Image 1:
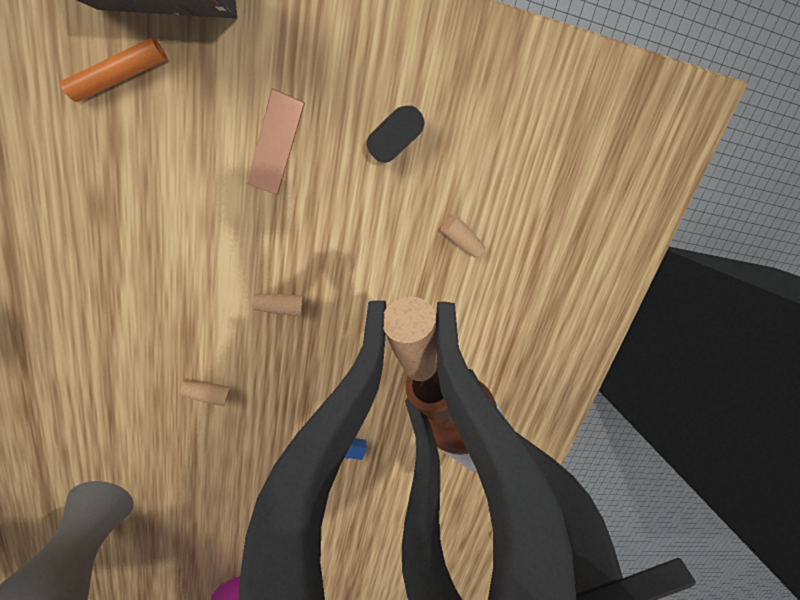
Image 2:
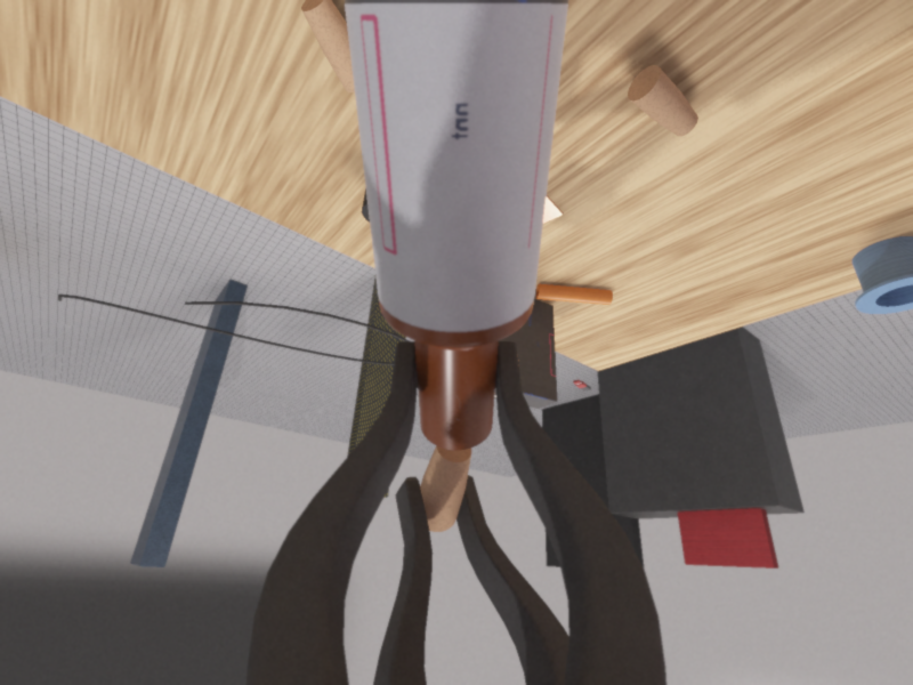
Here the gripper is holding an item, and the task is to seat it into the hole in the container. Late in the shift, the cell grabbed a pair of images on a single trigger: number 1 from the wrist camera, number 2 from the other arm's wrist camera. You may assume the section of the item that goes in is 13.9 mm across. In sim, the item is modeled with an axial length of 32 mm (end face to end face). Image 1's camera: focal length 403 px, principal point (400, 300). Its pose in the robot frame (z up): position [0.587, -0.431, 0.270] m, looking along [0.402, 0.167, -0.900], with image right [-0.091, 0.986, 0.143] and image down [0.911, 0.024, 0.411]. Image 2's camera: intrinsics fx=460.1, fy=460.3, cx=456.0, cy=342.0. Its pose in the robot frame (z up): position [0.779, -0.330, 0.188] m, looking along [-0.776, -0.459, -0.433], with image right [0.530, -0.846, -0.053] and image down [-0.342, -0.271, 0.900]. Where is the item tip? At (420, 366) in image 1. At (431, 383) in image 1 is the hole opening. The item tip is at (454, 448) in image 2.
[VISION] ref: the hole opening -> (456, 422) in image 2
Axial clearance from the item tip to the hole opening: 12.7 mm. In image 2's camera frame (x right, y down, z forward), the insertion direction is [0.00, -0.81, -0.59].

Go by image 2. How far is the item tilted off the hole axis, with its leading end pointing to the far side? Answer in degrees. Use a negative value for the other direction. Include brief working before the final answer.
Leading end at (454, 448)
30 mm back along its center line: (436, 509)
If it were straight, that would be at (454, 508)
The difference has a component of 2.1 px to the near side
At about 2.63 px/mm, that's 2.1 / 2.63 = 0.8 mm
Its rear end leans asin(0.8 / 30) = 2° that way, so its leading end points to the far side
Answer: 2

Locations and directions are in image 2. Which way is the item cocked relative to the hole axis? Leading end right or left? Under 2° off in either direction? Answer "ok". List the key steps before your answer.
Leading end at (454, 448)
30 mm back along its center line: (436, 509)
If it were straight, that would be at (454, 508)
The difference has a component of 18.4 px left
At about 2.98 px/mm, that's 18.4 / 2.98 = 6.2 mm
Its rear end leans asin(6.2 / 30) = 12° that way, so its leading end points right
Answer: right

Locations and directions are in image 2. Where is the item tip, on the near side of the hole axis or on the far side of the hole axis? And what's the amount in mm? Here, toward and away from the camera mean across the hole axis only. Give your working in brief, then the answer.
Image 2: leading end at (454, 448), hole at (456, 422)
Image 1: leading end at (420, 366), hole at (431, 383)
Let g be the gap along the axis, d the offset away from image 2's camera, and s the offset to the right in image 2
s ≈ -0.6 mm
In image 2 it looks 7.6 mm out along the axis: 0.7 g - 0.72 d = 7.6
In image 1 it looks 6.6 mm out along the axis: 0.42 g + 0.86 d + 0.3 s = 6.6
Solving: g = 12.6 mm, d = 1.7 mm
Answer: far side, 1.7 mm

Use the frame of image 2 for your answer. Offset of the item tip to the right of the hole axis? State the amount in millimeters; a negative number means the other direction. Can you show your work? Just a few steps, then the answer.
Leading end at (454, 448), hole at (456, 422)
Gap along the axis ≈ 12.7 mm
Pushed straight in, it lands at (454, 417)
Its miss has a component of 2.2 px left
Scale that way ≈ 3.57 px/mm
Offset = 2.2 / 3.57 = 0.6 mm
Answer: -0.6
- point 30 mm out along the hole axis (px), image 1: (403, 351)
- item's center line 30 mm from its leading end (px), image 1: (409, 321)
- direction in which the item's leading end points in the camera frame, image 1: [0.15, 0.55, 0.82]
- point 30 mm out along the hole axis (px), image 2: (456, 489)
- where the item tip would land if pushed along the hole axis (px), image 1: (431, 378)
